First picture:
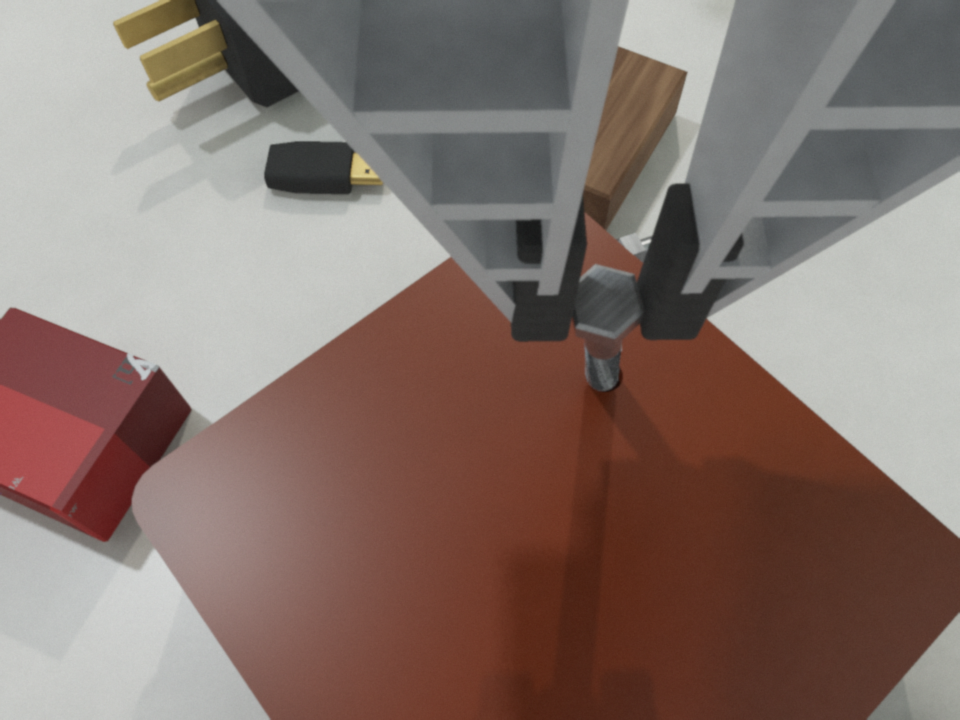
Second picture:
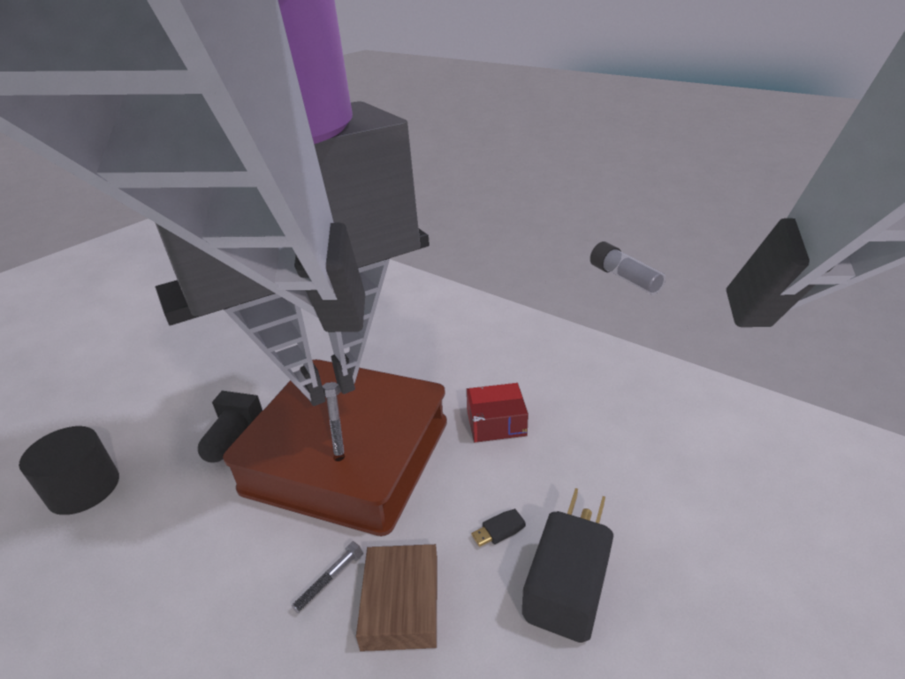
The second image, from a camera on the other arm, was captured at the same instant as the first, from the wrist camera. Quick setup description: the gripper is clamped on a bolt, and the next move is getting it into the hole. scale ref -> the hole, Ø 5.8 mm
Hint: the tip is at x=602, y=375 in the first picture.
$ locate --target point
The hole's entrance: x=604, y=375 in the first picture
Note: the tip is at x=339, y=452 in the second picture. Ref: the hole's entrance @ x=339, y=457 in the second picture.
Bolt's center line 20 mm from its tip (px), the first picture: x=603, y=340
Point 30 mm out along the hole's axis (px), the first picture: x=635, y=266
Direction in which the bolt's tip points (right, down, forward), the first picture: [0.13, 0.25, 0.96]
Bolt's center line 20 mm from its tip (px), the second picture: x=334, y=417
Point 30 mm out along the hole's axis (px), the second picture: x=328, y=412
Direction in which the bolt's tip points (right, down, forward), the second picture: [0.04, 0.93, 0.36]
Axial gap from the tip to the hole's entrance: 1.7 mm
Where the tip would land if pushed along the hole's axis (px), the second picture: x=339, y=455
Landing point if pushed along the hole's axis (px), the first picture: x=600, y=380

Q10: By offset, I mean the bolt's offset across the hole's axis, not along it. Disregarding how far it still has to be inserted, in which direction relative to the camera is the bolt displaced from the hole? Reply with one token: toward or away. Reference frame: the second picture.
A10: away

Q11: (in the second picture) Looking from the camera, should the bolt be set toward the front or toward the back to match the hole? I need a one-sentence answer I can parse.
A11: It should be set toward the front.

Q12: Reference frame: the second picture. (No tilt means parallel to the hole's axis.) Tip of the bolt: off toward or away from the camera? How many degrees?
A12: Toward, 14°

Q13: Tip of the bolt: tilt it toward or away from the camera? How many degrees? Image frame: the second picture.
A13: Away, 14°

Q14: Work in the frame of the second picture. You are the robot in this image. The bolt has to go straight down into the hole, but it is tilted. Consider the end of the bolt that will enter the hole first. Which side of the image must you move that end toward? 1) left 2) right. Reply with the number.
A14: 2

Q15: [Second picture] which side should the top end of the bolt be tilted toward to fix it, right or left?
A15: left

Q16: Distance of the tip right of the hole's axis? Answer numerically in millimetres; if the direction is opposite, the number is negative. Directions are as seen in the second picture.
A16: 0.5

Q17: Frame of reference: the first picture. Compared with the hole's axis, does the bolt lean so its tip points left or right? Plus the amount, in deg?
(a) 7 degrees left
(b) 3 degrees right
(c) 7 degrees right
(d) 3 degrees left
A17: b

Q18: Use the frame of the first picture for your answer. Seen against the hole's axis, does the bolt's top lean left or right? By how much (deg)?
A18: 3 degrees left
